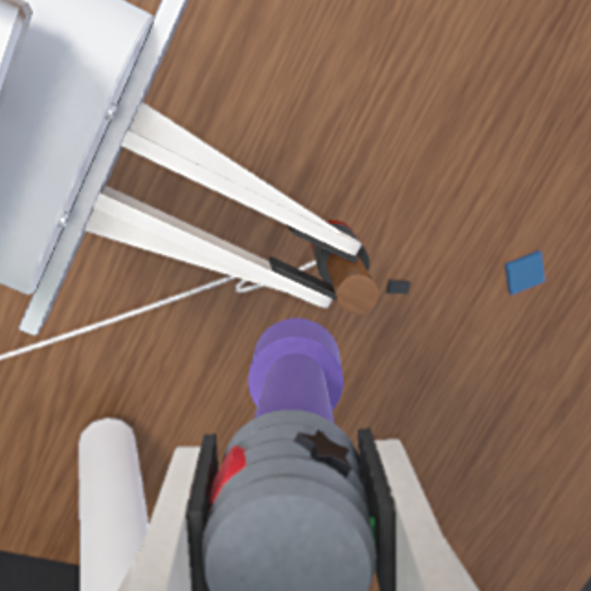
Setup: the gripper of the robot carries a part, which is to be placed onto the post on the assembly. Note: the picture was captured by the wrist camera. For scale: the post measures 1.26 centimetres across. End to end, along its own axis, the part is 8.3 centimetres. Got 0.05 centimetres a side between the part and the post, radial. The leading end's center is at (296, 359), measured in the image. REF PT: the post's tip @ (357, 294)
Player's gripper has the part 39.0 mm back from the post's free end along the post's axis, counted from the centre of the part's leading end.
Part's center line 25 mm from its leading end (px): (295, 397)
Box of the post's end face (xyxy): [337, 274, 378, 314]
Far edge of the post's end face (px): (362, 314)
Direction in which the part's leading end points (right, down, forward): [0.06, -0.19, 0.98]
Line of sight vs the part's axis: 19°
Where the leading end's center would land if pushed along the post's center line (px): (293, 317)
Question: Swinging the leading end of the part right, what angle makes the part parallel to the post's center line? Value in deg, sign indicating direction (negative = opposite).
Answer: -2
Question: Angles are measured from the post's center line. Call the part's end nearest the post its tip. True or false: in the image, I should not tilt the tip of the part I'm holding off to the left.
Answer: False
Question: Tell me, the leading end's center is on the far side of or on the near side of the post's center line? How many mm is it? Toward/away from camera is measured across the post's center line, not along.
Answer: 2.3 mm to the far side
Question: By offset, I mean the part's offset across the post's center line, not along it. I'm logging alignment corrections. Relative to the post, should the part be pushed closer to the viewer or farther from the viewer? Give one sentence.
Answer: It should be pushed closer to the viewer.
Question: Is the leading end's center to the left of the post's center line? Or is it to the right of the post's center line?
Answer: Left
